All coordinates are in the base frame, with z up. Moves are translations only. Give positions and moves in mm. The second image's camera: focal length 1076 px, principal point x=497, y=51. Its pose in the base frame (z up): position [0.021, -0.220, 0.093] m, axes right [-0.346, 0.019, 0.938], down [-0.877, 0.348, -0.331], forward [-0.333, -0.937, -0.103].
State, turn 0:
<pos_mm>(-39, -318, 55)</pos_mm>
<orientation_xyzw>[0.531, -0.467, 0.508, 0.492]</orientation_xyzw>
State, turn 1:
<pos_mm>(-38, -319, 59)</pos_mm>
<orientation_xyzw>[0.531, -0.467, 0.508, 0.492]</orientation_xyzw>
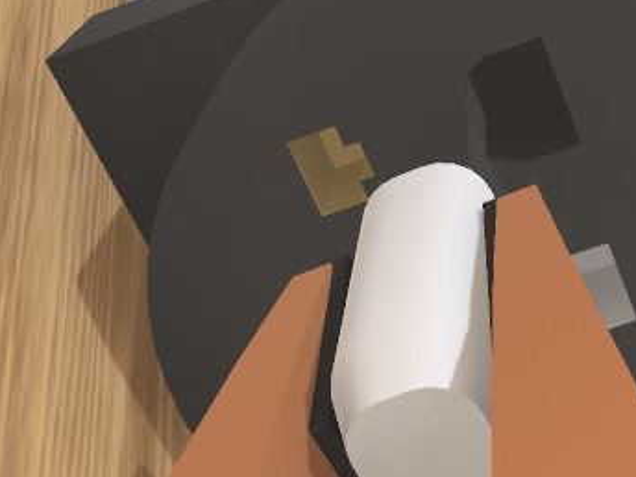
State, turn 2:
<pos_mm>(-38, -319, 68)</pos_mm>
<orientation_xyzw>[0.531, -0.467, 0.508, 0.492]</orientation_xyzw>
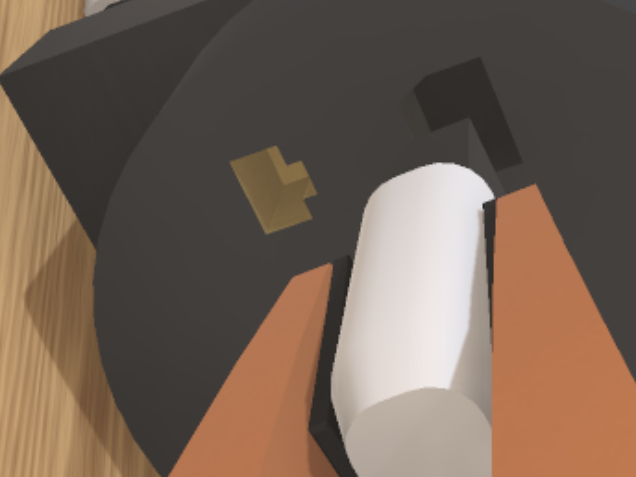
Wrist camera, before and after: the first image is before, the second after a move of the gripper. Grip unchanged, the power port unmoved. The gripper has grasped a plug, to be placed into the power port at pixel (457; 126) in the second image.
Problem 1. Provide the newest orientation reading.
[0.531, -0.467, 0.508, 0.492]
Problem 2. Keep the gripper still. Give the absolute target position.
(-38, -319, 68)
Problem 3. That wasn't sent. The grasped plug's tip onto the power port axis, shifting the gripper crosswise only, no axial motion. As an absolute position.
(-35, -319, 70)
